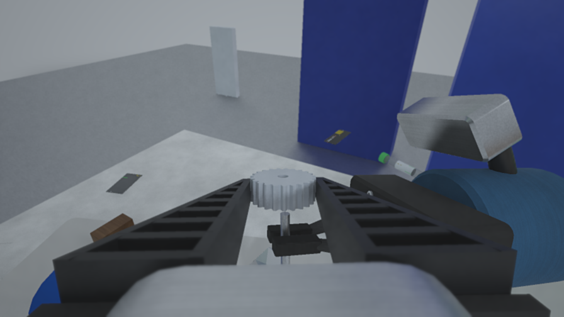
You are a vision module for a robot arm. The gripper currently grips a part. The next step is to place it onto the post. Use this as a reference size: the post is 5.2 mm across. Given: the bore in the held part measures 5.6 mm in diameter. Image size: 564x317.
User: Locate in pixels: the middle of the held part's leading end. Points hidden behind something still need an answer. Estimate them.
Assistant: (282, 198)
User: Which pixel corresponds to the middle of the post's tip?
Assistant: (285, 213)
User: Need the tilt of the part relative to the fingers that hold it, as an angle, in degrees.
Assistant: 89.4°
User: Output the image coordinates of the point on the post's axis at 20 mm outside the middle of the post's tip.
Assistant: (284, 177)
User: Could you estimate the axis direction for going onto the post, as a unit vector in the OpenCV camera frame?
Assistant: [0.01, 0.98, 0.21]
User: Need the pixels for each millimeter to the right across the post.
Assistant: 1.9
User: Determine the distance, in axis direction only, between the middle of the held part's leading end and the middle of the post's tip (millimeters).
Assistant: 8.4 mm
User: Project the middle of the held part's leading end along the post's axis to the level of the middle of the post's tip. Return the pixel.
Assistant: (283, 213)
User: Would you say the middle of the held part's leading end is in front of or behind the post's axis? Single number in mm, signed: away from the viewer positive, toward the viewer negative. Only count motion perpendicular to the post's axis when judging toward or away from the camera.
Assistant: -0.4
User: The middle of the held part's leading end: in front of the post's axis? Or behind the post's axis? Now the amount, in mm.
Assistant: In front, 0.4 mm
